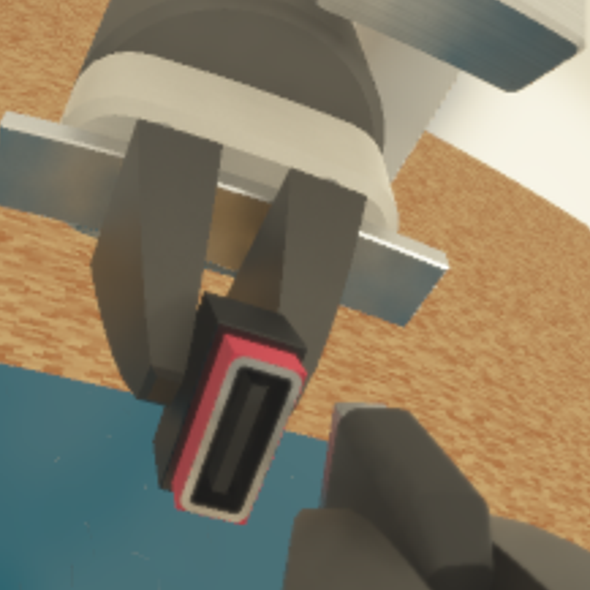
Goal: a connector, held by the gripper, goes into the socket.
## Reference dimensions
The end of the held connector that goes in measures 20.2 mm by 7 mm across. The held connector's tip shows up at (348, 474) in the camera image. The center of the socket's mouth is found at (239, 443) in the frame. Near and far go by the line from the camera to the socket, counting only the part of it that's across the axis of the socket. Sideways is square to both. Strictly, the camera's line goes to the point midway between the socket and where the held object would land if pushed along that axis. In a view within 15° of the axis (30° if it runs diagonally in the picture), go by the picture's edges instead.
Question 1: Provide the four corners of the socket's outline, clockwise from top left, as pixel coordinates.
(239, 363), (294, 380), (239, 515), (187, 503)

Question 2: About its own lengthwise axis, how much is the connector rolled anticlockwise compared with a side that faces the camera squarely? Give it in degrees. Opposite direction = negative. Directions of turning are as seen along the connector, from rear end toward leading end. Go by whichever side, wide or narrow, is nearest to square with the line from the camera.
-36

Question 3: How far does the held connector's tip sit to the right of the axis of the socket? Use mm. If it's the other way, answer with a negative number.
11.1

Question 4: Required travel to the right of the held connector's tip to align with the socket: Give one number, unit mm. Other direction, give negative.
-11.1

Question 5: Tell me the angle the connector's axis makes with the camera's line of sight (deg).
33

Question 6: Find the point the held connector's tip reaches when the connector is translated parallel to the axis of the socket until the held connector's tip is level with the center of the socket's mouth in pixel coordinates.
(335, 452)

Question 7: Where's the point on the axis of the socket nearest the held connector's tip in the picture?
(247, 466)

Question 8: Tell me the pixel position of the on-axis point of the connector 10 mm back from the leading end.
(372, 515)

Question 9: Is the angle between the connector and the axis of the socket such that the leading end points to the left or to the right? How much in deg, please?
1 degree left

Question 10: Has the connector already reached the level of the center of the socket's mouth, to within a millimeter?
No

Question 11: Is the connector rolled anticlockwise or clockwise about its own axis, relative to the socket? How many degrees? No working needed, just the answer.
15 degrees anticlockwise

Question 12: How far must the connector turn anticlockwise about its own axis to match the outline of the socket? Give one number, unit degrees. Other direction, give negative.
-15

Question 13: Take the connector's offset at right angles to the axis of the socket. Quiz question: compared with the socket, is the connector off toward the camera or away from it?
Away from it
